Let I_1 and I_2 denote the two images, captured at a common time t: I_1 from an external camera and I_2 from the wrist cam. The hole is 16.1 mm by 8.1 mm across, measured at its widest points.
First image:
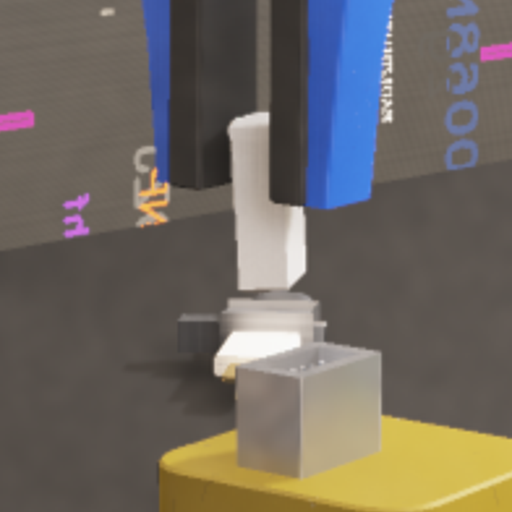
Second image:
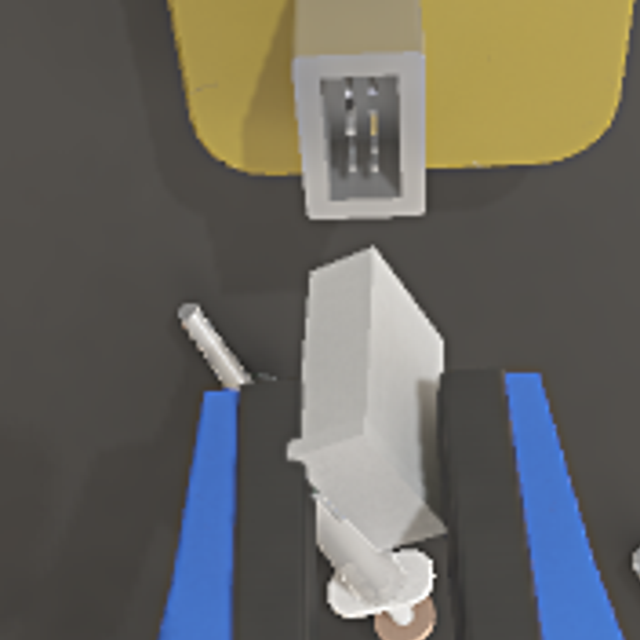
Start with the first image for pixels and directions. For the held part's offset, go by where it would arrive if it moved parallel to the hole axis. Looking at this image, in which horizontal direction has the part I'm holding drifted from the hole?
To the left.

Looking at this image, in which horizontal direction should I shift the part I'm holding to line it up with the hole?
To the right.

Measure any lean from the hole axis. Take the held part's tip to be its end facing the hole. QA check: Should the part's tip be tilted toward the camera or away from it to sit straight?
The tip should be tilted 1.9° away from the camera.

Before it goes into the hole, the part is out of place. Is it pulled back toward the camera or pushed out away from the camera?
Pulled back

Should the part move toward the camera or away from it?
away

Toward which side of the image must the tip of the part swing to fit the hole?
Left
